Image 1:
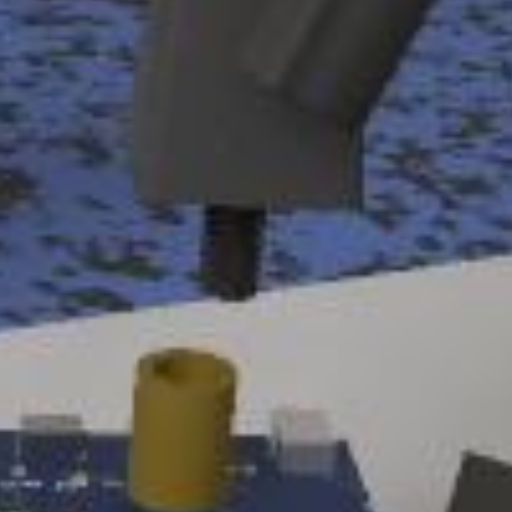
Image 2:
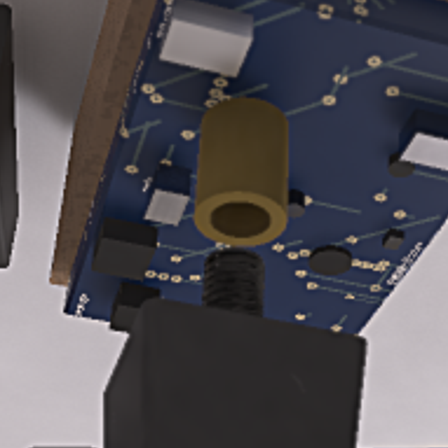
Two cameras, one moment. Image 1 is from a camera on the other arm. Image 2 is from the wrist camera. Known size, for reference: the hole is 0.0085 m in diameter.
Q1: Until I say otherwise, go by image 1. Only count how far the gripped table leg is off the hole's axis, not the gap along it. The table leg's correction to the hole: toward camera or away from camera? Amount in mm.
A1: Toward camera, 2 mm.
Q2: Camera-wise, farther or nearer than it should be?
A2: Farther
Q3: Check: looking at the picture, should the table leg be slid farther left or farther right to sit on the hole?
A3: Farther left
